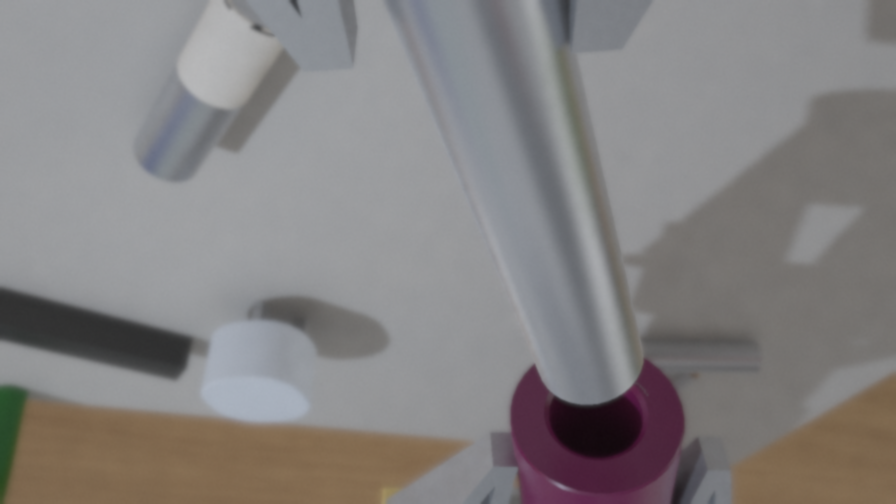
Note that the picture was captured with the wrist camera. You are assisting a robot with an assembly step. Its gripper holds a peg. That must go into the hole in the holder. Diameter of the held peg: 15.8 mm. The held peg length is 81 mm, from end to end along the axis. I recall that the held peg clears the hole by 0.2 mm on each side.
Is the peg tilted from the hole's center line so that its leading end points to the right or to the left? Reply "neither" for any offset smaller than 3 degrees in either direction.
right
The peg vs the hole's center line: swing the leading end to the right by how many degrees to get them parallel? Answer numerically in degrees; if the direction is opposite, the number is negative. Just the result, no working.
-10
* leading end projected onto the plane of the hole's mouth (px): [588, 428]
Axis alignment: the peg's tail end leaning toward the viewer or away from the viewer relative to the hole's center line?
toward
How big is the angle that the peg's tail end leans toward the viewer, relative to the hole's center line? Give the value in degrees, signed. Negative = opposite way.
2
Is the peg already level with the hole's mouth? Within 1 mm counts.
no
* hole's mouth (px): [595, 412]
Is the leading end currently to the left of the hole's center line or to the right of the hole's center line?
left
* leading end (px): [589, 357]
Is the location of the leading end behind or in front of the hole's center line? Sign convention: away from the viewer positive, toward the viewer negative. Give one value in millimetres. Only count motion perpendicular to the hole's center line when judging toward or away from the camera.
-3
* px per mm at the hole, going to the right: 5.9
